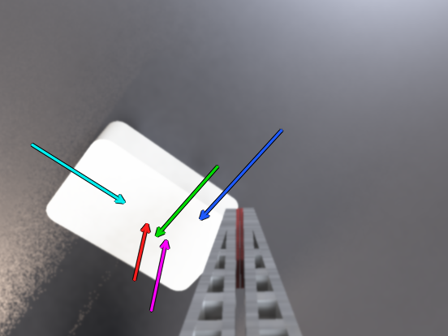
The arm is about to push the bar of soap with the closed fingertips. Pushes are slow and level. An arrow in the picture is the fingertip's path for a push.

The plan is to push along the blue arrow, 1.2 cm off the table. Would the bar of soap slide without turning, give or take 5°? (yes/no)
no
